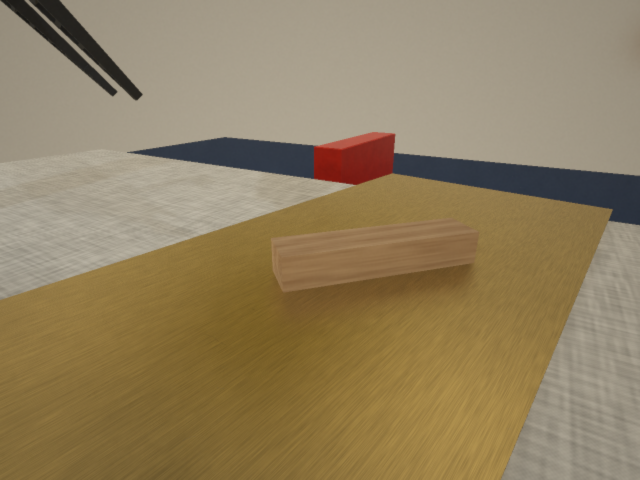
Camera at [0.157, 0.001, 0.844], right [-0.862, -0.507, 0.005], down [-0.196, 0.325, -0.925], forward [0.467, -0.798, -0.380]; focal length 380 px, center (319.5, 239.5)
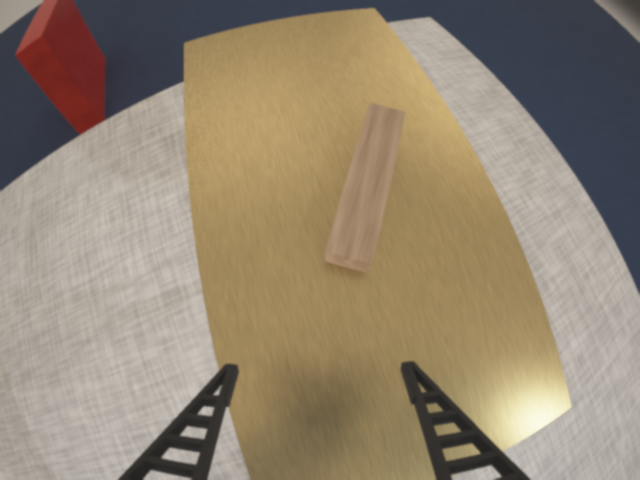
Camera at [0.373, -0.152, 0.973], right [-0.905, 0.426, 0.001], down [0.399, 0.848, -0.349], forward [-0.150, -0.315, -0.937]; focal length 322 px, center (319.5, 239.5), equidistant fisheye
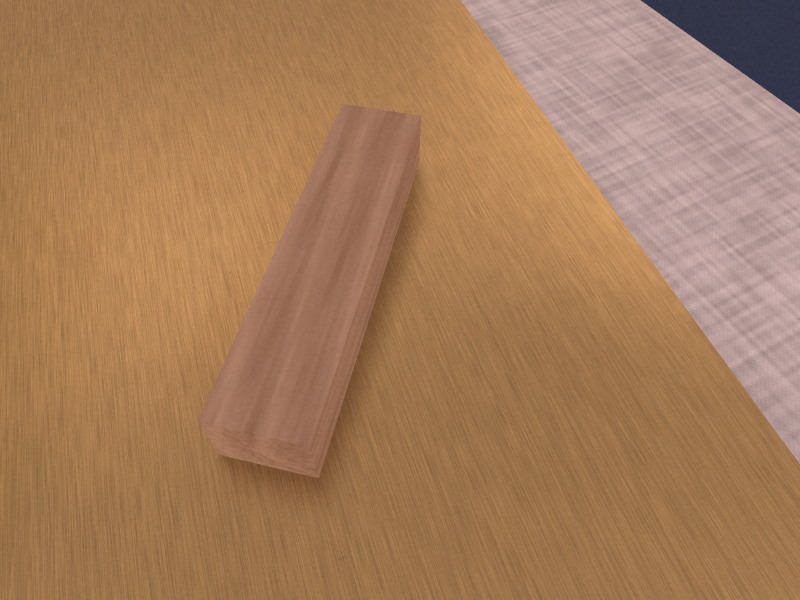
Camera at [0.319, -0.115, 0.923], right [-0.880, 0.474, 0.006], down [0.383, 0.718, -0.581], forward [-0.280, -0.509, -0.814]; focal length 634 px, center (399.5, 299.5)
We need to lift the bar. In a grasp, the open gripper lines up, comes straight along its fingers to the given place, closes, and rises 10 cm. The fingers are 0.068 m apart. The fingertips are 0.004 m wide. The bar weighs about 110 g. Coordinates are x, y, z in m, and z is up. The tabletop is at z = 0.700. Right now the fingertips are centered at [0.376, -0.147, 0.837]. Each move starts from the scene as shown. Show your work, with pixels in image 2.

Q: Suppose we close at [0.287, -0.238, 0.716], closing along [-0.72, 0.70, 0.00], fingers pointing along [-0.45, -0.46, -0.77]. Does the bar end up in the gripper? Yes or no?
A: Open fingertips: [330, 208] and [403, 231]
Their height above the table: 0.016 m
Way in: clear.
The fingers overlap it by 0.018 m from their tips.
Width at the pads: 0.040 m
Once gripped, the pads press on it about 5° from head-on.
Weight: about 110 g
Center of mass: [369, 178]
The pads can hold that.
Answer: Yes

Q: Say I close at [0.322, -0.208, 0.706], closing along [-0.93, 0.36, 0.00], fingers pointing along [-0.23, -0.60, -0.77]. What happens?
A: Open fingertips: [306, 272] and [384, 266]
Their height above the table: 0.006 m
Way in: clear.
The fingers overlap it by 0.006 m from their tips.
They only catch its edge, so the first finger pushes it aside.
Answer: A finger catches its edge, and pushes it aside.

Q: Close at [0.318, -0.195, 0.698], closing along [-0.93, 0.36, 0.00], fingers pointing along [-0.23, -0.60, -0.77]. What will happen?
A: Open fingertips: [317, 285] and [393, 279]
Their height above the table: -0.002 m
Way in: a finger hits the table at [315, 290].
Answer: A finger hits the table on the way in.

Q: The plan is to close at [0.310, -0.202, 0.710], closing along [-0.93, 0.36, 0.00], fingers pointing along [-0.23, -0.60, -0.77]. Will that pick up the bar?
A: Open fingertips: [322, 271] and [400, 265]
Their height above the table: 0.010 m
Way in: clear.
The fingers overlap it by 0.004 m from their tips.
They meet a corner or a slope.
That's too steep for friction to hold.
Answer: No

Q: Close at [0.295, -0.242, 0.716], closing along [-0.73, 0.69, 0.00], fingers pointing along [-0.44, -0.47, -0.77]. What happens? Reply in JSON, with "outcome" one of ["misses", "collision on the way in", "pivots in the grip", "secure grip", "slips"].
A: Open fingertips: [319, 208] and [392, 231]
Their height above the table: 0.016 m
Way in: clear.
The fingers overlap it by 0.019 m from their tips.
Width at the pads: 0.038 m
Once gripped, the pads press on it head-on.
Weight: about 110 g
Center of mass: [369, 178]
The pads can hold that.
Answer: {"outcome": "secure grip"}

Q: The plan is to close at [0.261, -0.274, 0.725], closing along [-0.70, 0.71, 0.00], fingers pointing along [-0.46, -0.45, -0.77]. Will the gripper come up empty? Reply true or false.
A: Open fingertips: [338, 161] and [408, 184]
Their height above the table: 0.025 m
Way in: clear.
The fingers overlap it by 0.007 m from their tips.
Width at the pads: 0.038 m
Once gripped, the pads press on it about 5° from head-on.
Weight: about 110 g
Center of mass: [369, 178]
The pads can hold that.
Answer: false
